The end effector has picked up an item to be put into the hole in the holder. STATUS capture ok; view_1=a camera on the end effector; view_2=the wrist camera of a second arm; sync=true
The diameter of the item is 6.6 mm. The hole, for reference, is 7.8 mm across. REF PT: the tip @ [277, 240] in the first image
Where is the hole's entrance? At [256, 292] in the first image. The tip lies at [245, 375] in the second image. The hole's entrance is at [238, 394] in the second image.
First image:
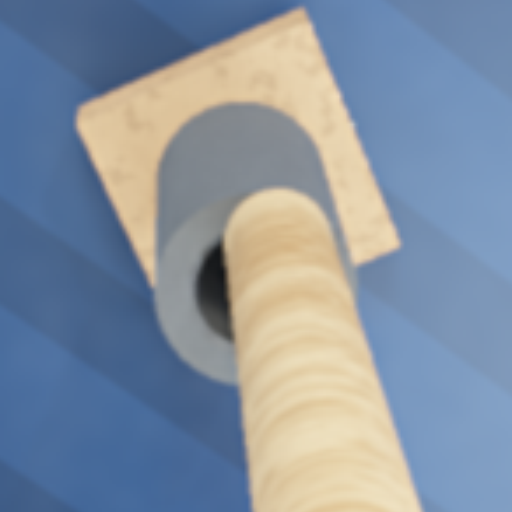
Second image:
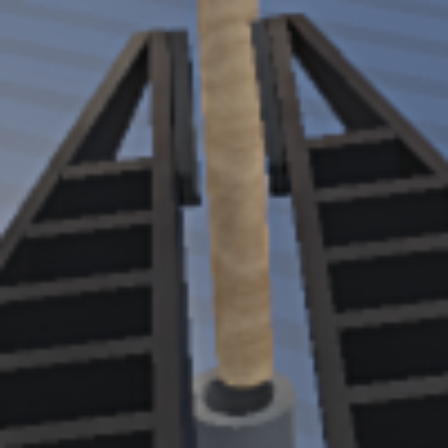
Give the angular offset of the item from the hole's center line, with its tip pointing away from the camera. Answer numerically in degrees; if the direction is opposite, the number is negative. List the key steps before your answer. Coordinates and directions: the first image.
If it were straight, the item would be seen about 17° from end-on
It's seen about 14° from end-on
Its back end leans 17 - 14 = 3° closer to the camera, so its tip points farther from the camera
=> +3
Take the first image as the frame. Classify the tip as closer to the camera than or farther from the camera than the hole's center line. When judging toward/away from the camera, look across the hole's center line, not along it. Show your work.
The first image: tip at [277, 240], hole at [256, 292]
The second image: tip at [245, 375], hole at [238, 394]
Let g be the gap along the axis, d the offset away from the first image's camera, and s the offset to the right in the first image
s ≈ 1.8 mm
In the first image it looks -3.0 mm out along the axis: 0.32 g + 0.95 d - 0.02 s = -3.0
In the second image it looks 2.2 mm out along the axis: 0.84 g - 0.53 d + 0.14 s = 2.2
Solving: g = 0.3 mm, d = -3.2 mm
=> closer
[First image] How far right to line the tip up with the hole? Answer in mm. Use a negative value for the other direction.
-1.8
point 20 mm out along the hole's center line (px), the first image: [273, 410]
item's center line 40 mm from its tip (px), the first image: [325, 465]
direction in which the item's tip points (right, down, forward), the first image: [-0.01, -0.37, 0.93]
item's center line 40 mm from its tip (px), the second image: [229, 52]
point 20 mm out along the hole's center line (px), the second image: [232, 240]
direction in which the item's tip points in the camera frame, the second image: [0.04, 0.94, 0.34]
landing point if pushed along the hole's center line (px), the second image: [245, 377]
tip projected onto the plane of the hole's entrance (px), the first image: [277, 238]
